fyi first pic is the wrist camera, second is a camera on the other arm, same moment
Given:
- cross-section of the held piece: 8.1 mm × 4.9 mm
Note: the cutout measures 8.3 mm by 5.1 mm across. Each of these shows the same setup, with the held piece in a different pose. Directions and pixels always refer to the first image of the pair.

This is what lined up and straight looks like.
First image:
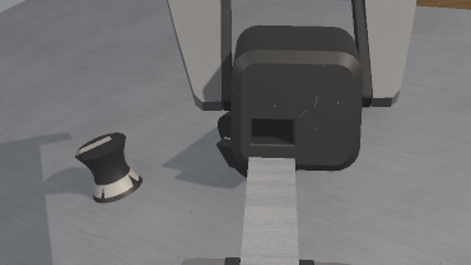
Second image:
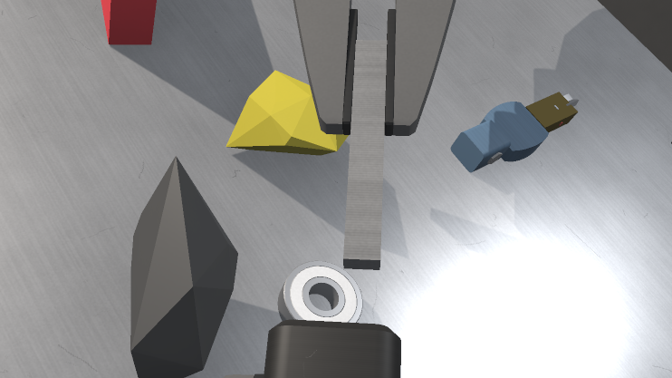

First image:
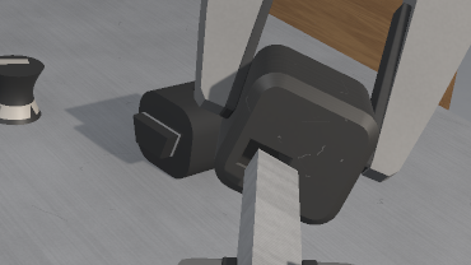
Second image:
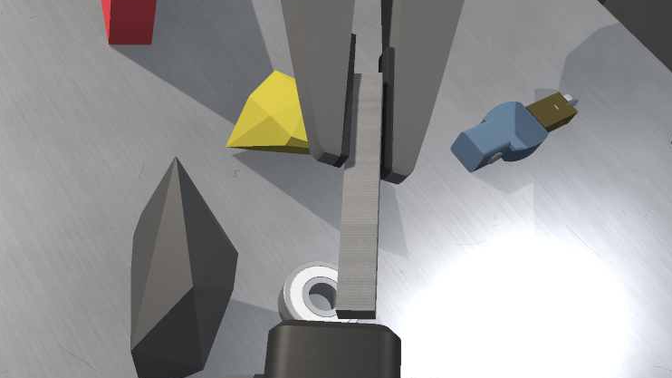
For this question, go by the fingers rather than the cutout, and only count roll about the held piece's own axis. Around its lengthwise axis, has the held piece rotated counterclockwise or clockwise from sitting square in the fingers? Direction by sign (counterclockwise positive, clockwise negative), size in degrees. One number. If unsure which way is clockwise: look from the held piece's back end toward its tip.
-30
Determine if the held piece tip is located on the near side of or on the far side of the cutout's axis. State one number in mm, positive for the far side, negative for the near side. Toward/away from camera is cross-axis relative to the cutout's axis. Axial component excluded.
-1.0
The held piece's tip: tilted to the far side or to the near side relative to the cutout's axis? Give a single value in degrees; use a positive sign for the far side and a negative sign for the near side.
0
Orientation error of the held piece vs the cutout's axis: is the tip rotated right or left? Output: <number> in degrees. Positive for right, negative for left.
0
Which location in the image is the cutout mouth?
x=264, y=161
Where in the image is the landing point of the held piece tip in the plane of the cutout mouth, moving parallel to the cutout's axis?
x=271, y=156
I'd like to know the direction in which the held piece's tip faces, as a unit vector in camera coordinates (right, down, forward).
[0.06, -0.27, 0.96]
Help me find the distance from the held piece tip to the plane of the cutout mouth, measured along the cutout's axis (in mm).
6.9
